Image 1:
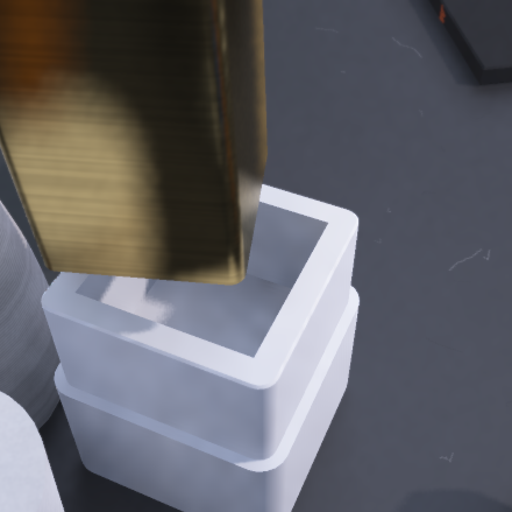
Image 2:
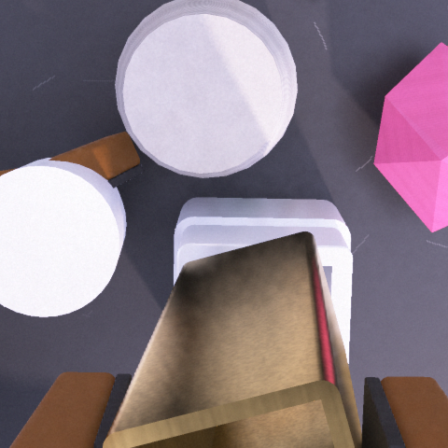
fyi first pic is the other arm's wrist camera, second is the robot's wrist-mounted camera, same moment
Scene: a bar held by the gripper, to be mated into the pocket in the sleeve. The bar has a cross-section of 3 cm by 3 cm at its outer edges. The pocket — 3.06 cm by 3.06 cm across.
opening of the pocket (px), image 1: [207, 256]
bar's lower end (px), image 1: [162, 203]
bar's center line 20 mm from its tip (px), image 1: [143, 99]
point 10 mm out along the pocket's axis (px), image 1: [203, 211]
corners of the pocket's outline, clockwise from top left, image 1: [168, 173], [328, 222], [253, 358], [74, 292]
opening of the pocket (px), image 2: [263, 329]
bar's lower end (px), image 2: [263, 311]
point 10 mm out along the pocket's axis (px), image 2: [264, 344]
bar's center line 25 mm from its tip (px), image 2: [261, 347]
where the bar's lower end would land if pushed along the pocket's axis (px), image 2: [262, 299]
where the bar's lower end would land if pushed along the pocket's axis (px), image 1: [167, 244]
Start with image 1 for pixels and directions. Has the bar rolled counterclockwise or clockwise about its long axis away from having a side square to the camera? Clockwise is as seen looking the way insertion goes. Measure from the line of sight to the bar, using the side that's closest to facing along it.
clockwise
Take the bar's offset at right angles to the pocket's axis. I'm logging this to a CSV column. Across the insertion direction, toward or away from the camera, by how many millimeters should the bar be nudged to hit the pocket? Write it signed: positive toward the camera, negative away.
3.5
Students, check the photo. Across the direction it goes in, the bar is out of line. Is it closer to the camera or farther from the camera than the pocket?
Farther
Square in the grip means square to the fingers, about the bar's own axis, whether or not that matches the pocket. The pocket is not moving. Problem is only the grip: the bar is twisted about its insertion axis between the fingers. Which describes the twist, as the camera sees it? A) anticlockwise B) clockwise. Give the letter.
A
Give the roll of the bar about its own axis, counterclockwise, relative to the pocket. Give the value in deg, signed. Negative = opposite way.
17
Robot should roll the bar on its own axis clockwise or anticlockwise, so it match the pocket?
clockwise
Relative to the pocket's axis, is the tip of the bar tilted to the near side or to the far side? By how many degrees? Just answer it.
2° to the far side
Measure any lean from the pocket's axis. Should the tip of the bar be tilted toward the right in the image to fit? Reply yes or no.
no
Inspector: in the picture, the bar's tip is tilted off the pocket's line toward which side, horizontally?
Right
